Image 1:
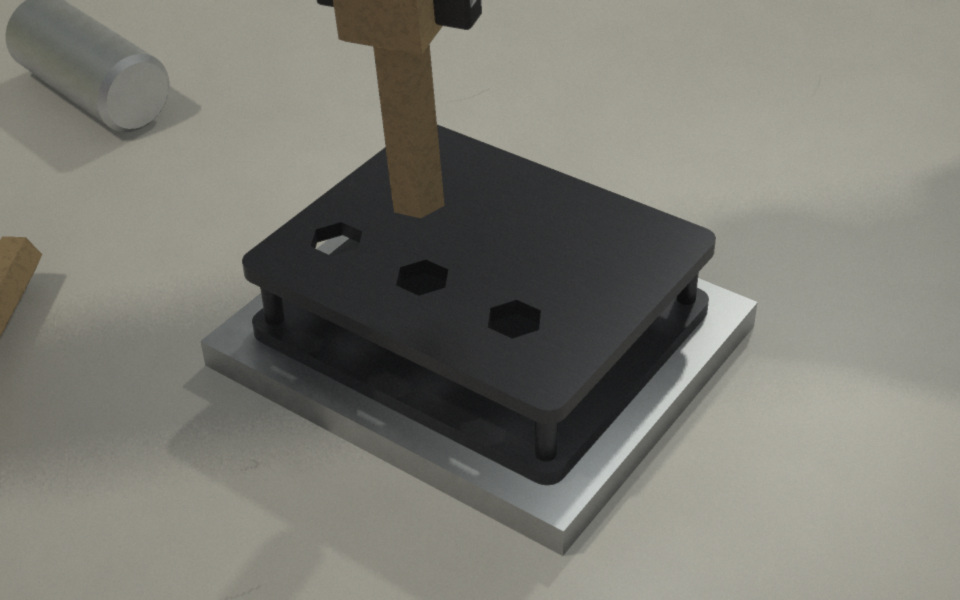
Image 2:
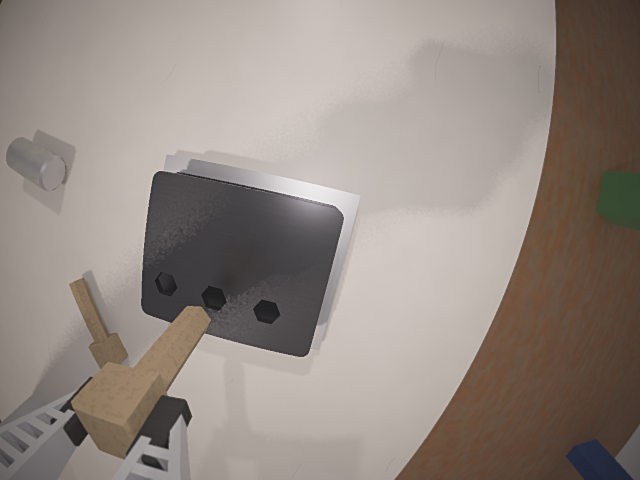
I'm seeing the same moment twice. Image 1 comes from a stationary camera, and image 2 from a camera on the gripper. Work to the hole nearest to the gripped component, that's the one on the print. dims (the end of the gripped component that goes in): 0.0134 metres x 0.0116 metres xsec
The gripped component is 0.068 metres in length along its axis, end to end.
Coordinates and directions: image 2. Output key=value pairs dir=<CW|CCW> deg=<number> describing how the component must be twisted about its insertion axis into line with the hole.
dir=CW deg=13.5
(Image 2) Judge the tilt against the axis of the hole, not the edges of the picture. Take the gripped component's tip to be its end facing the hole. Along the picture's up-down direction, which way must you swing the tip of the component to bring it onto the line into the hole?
Downward
